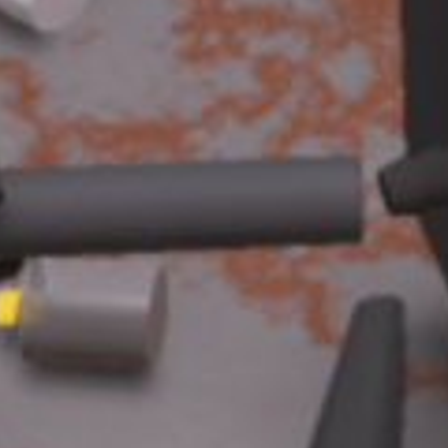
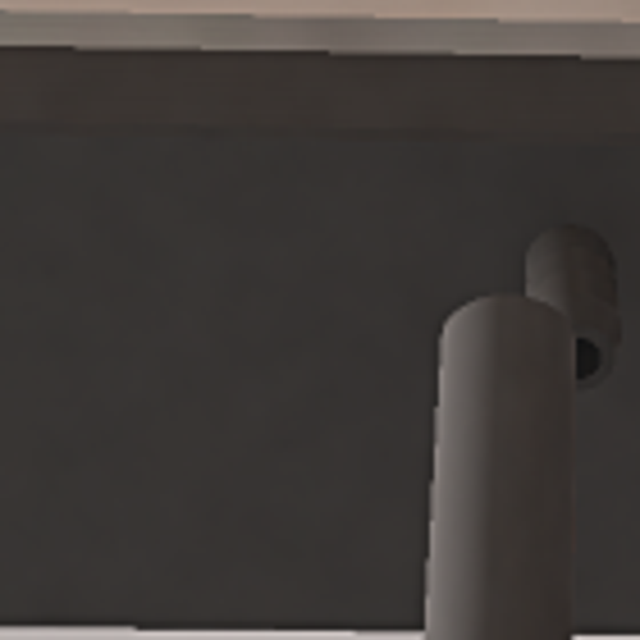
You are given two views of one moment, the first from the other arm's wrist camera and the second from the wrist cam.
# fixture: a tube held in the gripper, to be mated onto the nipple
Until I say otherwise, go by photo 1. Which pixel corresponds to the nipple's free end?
[384, 193]

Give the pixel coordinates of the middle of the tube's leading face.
[362, 199]

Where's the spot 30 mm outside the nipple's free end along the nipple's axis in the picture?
[129, 270]

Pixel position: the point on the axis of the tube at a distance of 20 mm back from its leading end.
[180, 207]

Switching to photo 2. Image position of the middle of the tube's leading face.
[508, 340]

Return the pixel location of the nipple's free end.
[577, 358]

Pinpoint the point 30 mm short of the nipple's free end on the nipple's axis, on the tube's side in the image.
[597, 590]

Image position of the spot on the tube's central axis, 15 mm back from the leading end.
[503, 495]

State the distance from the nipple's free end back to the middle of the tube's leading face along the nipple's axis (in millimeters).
3.8

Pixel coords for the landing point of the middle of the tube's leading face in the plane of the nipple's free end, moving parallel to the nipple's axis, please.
[508, 315]

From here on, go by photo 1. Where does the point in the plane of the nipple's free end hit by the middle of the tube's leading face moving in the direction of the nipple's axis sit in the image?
[394, 189]

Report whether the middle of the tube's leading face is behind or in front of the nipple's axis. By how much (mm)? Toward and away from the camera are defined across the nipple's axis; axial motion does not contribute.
6.5 mm in front

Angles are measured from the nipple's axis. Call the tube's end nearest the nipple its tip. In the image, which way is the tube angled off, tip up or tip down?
Tip down

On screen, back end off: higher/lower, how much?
Higher, 14°

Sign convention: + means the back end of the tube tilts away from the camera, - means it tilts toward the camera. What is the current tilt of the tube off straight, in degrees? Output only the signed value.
+8

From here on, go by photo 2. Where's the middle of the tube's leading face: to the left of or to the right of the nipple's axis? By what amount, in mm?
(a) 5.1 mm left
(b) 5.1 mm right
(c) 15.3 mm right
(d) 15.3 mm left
a
